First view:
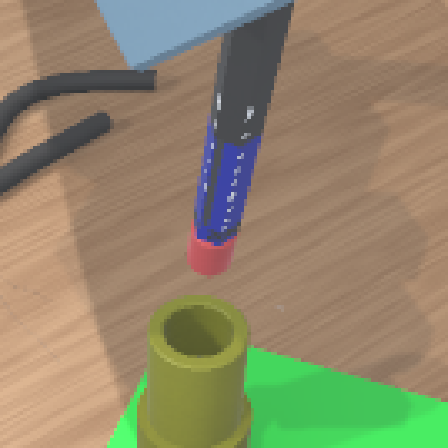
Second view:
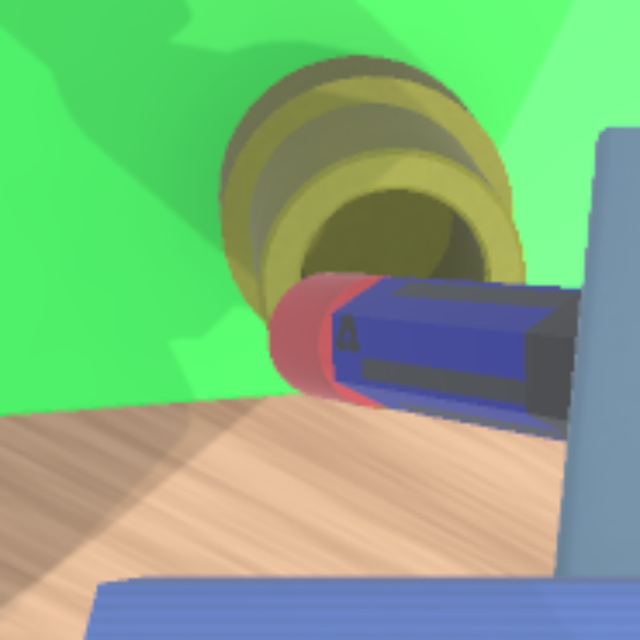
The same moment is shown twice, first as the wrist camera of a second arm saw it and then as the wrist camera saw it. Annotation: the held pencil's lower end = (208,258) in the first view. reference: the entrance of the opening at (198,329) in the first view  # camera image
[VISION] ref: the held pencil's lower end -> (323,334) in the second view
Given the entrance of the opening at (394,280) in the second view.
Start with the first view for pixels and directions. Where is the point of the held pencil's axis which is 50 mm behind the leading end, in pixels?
(246,74)

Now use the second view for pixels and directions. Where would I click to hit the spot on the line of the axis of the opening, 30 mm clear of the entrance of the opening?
(437,388)

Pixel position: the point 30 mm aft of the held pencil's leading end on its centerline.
(514,358)

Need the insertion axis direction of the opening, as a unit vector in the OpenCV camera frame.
[-0.24, -0.08, 0.97]

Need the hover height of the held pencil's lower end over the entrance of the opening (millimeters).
12.1 mm

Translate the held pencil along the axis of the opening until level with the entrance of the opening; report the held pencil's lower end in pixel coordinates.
(313,294)

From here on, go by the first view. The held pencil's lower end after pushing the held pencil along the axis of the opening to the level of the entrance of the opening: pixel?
(205,308)

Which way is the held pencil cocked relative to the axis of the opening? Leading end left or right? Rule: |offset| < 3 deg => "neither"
Left

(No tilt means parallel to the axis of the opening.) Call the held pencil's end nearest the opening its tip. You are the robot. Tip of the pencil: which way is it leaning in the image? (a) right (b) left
b

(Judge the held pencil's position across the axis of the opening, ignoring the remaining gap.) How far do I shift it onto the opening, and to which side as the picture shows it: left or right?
1.0 mm to the left

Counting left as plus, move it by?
1.0 mm

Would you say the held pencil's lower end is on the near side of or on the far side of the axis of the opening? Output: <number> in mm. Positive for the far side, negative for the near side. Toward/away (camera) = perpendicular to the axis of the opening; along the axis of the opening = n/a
5.2

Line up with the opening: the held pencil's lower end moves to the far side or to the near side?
Near side

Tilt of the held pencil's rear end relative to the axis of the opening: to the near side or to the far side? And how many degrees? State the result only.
Near side, 18 deg

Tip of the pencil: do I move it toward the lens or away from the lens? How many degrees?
Toward the lens, 18°

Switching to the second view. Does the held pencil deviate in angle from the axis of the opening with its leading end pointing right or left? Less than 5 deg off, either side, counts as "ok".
Left

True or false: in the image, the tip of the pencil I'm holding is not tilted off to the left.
False
